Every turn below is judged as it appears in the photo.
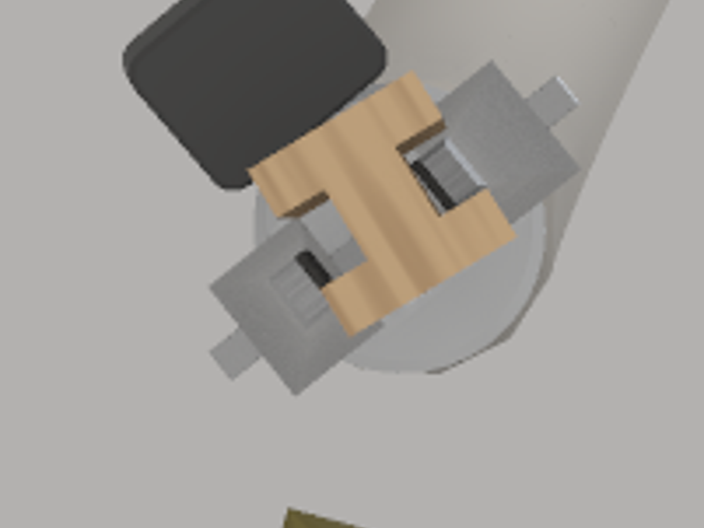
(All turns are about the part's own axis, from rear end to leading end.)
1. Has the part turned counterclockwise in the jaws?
no
